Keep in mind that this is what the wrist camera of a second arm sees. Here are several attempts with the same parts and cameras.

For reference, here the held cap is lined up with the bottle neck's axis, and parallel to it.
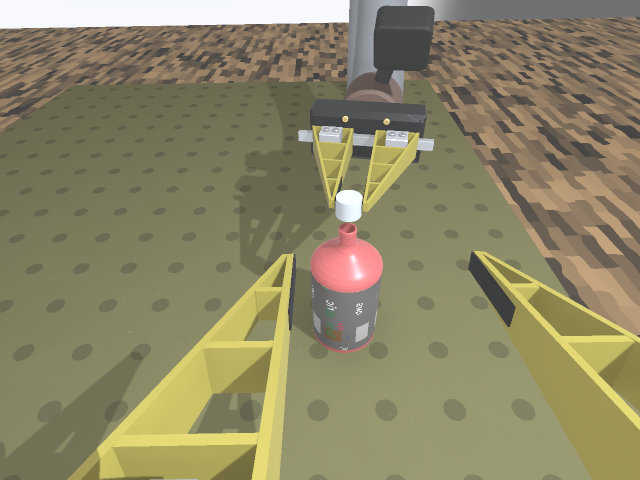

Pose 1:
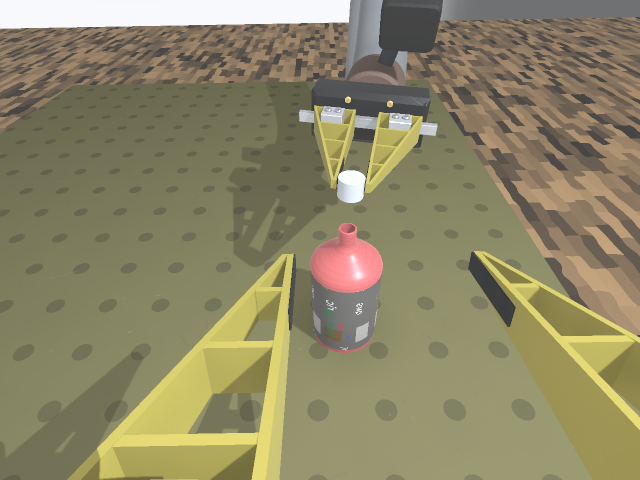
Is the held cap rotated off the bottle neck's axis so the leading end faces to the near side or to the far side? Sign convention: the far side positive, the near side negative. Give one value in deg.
1
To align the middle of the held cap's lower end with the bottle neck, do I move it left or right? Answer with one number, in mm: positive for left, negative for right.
0.6
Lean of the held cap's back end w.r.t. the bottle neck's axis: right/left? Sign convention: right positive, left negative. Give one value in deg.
2
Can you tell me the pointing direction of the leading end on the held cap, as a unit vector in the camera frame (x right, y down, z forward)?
[-0.02, 0.74, 0.67]
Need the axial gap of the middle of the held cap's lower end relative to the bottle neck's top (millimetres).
24.5 mm

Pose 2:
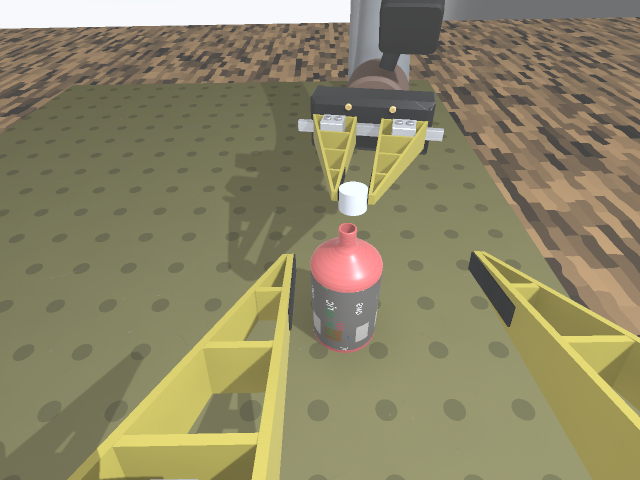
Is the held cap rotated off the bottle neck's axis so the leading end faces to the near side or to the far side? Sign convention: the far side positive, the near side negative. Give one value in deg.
-3
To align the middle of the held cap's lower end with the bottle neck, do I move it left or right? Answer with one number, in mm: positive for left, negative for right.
2.6
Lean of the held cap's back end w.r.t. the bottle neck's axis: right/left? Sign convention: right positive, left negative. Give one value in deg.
-1
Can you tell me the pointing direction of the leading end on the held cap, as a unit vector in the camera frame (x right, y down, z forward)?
[0.02, 0.79, 0.61]
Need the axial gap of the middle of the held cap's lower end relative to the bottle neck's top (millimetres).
27.5 mm

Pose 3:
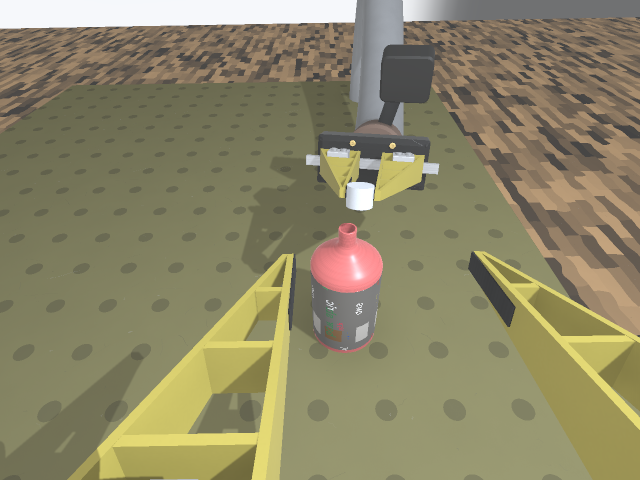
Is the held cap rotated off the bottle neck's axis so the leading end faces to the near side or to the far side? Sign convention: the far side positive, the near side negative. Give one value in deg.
-18
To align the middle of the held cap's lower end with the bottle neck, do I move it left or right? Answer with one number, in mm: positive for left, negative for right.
6.8
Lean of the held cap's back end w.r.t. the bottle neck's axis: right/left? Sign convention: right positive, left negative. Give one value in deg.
1
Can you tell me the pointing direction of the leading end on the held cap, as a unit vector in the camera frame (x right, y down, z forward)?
[-0.03, 0.92, 0.39]
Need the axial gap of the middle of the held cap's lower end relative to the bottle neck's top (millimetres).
22.1 mm

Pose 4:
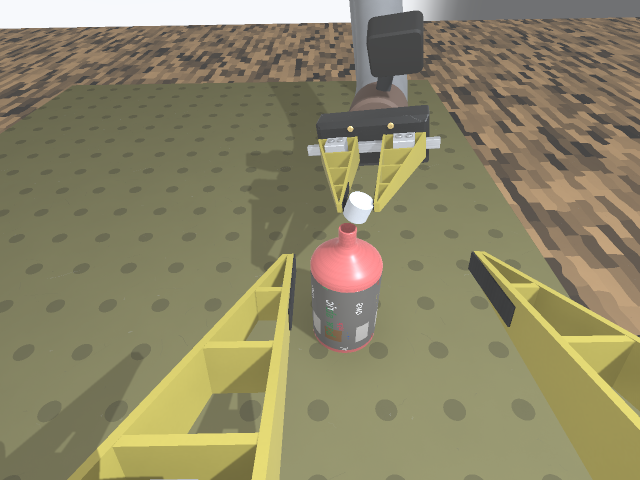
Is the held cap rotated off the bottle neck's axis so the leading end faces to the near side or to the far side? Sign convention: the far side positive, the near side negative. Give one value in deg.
6
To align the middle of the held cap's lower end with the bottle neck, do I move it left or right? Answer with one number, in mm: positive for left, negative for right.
4.4
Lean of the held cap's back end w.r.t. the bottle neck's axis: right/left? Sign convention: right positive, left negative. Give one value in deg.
17
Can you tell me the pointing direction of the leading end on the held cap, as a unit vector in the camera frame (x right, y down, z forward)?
[-0.26, 0.65, 0.72]
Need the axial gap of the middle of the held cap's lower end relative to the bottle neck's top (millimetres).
8.1 mm
